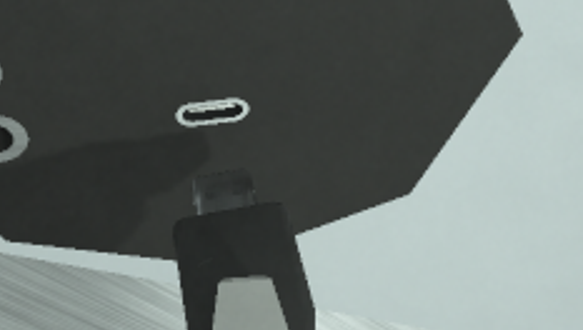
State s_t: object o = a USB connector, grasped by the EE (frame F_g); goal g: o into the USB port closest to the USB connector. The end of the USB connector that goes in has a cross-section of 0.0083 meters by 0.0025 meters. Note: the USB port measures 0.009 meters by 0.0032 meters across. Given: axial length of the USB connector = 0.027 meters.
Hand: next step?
Swing the USB connector's back end 4 degrees left and 4 degrees closer to the camera, pivoting on its tip. Shift the USB connector 1.1 mm closer to the camera. Then push it straight in.

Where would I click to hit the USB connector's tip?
[220, 176]

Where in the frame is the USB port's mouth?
[212, 112]

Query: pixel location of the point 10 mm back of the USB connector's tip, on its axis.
[234, 245]

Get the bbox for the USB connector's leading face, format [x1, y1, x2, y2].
[190, 168, 249, 185]

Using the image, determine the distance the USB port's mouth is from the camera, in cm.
12.9 cm

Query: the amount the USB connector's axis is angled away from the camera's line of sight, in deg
58

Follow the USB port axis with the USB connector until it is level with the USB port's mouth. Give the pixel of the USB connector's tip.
[211, 117]
